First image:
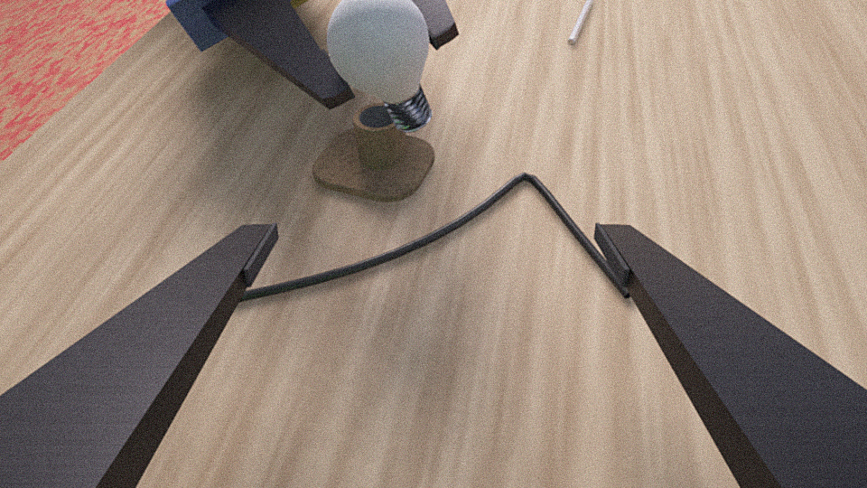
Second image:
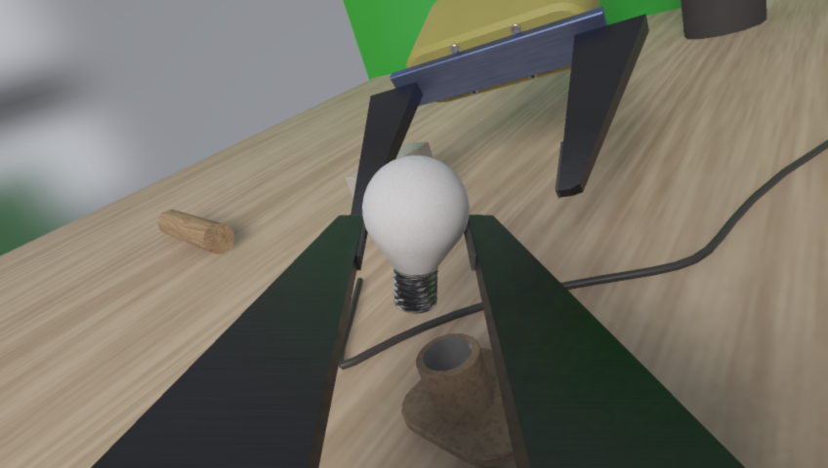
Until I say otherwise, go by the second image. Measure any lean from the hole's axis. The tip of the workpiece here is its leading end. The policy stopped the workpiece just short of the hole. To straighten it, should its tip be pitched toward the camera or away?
Its tip should be pitched toward the camera.
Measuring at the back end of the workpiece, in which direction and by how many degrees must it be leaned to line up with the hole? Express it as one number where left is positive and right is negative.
+17°
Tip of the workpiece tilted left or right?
Left
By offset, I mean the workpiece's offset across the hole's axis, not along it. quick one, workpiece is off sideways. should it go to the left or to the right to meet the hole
to the right
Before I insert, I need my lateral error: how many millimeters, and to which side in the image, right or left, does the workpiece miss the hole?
3.8 mm, left
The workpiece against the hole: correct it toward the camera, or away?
toward the camera
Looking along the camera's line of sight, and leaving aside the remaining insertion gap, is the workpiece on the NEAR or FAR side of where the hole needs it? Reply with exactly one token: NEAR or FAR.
FAR
